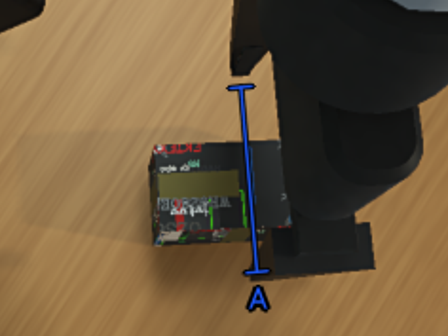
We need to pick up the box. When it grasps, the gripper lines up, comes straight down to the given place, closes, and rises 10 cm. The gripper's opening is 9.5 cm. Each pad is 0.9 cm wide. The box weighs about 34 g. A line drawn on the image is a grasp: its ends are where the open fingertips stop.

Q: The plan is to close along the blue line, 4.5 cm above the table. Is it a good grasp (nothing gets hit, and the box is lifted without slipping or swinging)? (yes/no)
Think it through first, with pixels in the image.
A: Open fingertips: (240, 87) and (257, 271)
Way in: clear.
Between the pads: nothing. They close 1.1 cm short of it.
Answer: no
